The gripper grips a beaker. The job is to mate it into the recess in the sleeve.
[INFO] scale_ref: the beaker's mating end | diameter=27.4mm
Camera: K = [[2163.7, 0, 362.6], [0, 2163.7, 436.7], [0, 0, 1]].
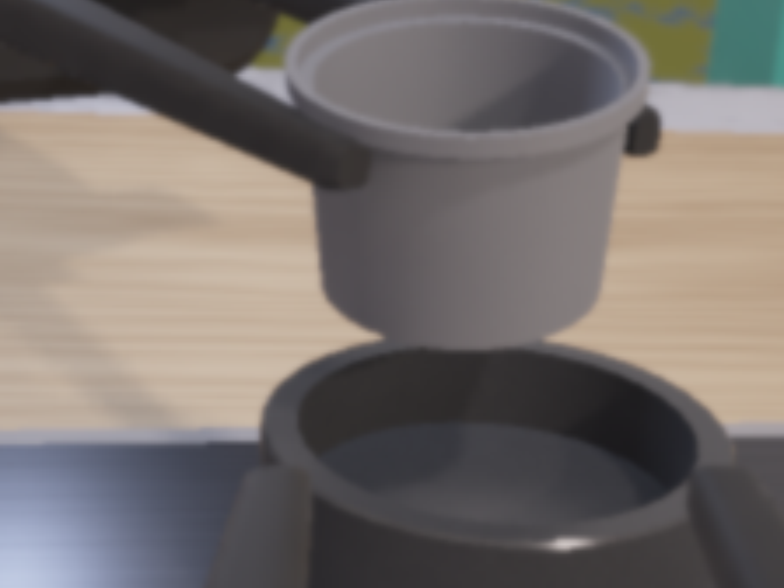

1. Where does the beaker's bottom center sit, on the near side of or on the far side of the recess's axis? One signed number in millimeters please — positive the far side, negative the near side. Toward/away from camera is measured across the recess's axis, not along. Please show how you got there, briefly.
Bottom at (460, 278), recess at (497, 427)
Gap along the axis ≈ 12.8 mm
Pushed straight in, it lands at (450, 397)
Its miss has a component of 25.5 px to the far side
Scale that way ≈ 4.35 px/mm
Offset = 25.5 / 4.35 = 5.9 mm
So: 5.9
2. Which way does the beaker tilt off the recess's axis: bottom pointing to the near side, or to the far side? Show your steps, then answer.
If it were straight, the beaker would be seen about 68° from end-on
It's seen about 61° from end-on
Its tail end leans 68 - 61 = 7° to the near side, so its bottom points to the far side
So: far side
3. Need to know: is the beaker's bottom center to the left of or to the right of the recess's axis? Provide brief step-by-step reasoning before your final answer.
Bottom at (460, 278), recess at (497, 427)
Gap along the axis ≈ 12.8 mm
Pushed straight in, it lands at (450, 397)
Its miss has a component of 49.9 px left
Scale that way ≈ 10.14 px/mm
Offset = 49.9 / 10.14 = 4.9 mm
So: left
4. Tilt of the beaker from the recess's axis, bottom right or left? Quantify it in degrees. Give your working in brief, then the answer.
Bottom at (460, 278)
20 mm back along its center line: (466, 88)
If it were straight, that would be at (477, 80)
The difference has a component of 10.4 px left
At about 10.77 px/mm, that's 10.4 / 10.77 = 1.0 mm
Its tail end leans asin(1.0 / 20) = 3° that way, so its bottom points right
So: right, 3 deg
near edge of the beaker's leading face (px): (453, 349)
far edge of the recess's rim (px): (503, 346)
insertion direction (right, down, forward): [-0.06, 0.89, 0.44]
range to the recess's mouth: 21.1 cm
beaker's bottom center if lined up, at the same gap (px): (509, 306)
